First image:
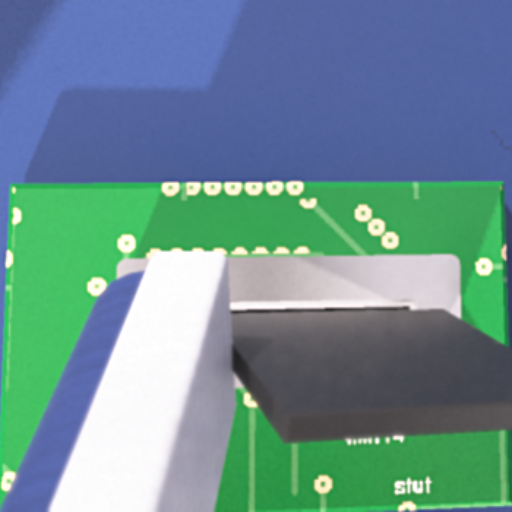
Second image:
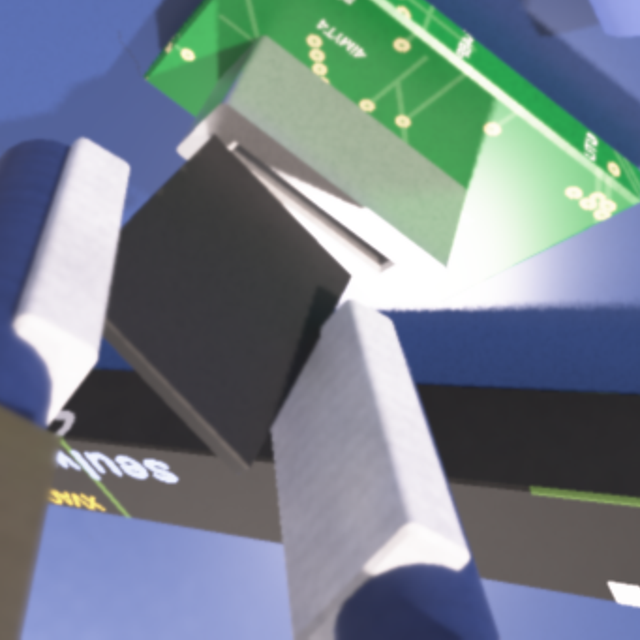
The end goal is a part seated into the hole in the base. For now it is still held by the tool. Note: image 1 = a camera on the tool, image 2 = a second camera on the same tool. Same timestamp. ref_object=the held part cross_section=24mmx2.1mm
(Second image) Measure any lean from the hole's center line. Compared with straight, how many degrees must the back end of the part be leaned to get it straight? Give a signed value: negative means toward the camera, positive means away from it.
+14°

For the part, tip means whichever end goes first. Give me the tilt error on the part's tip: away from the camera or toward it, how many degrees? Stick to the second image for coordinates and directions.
Away from the camera, 14°

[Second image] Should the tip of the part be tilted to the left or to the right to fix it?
The tip should be tilted to the left.

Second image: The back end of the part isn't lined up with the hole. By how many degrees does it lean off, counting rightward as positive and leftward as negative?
-7°

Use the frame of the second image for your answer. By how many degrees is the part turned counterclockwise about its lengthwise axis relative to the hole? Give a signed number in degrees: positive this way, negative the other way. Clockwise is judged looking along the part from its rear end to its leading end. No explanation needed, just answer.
-1

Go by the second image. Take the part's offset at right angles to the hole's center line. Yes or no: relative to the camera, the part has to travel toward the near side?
No

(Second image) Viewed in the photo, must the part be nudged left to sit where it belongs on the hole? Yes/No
No

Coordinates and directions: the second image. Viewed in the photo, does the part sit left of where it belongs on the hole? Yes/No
Yes
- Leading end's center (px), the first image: (329, 321)
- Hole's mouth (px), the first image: (291, 320)
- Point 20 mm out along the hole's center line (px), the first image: (302, 331)
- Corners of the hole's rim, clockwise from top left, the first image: (168, 310), (411, 306), (411, 331), (168, 336)
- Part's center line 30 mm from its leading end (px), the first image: (437, 412)
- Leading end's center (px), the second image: (279, 207)
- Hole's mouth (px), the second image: (308, 209)
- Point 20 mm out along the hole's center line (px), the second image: (253, 340)
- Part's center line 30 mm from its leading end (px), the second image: (162, 365)
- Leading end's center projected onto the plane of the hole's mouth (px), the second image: (285, 192)
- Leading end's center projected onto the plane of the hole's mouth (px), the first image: (327, 320)

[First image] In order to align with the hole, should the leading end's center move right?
No

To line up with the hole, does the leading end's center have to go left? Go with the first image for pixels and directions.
Yes

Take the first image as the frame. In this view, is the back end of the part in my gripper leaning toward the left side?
No

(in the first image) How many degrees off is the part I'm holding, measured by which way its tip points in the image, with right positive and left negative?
-11°
